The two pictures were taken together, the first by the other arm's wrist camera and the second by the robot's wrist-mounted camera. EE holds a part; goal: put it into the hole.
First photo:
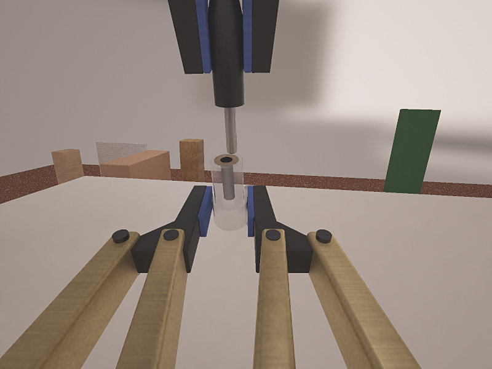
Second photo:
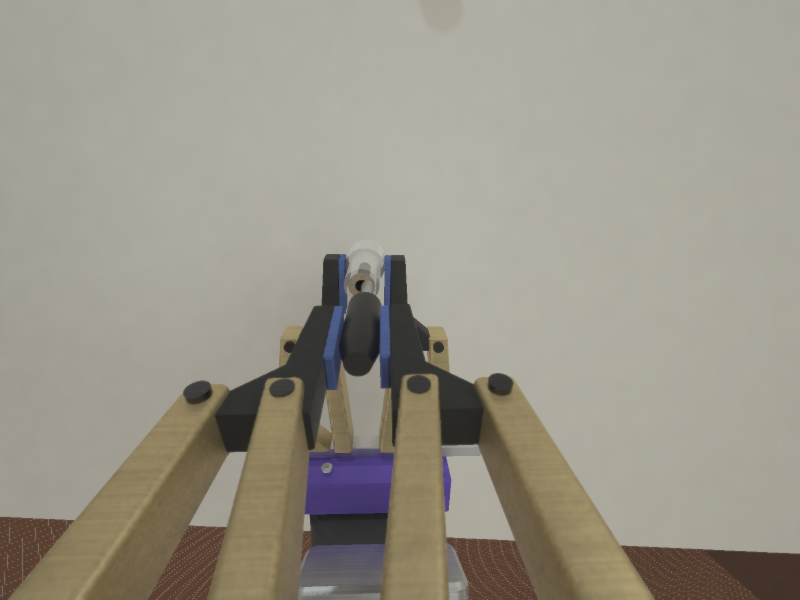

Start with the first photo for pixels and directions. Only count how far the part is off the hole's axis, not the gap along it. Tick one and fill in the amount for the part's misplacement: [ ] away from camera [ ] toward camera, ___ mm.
Away from camera, 1 mm
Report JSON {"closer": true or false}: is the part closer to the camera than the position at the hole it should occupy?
{"closer": false}
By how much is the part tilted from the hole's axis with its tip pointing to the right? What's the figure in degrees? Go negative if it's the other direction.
-1
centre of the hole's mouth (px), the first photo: (226, 159)
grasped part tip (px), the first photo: (232, 152)
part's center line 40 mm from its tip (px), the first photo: (225, 25)
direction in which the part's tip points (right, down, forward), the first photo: [0.01, 0.84, 0.55]
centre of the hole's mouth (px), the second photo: (361, 285)
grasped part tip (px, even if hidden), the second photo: (367, 285)
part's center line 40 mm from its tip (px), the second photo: (360, 344)
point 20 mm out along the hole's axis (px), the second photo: (357, 312)
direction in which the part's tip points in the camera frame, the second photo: [-0.03, -0.40, 0.92]
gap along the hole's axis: 0.002 m
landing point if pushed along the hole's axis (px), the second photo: (368, 282)
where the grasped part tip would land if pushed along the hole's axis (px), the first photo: (232, 158)
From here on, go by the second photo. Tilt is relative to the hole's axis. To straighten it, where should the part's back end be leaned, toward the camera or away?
It should be leaned away from the camera.
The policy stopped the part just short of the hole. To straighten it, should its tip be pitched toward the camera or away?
Its tip should be pitched toward the camera.
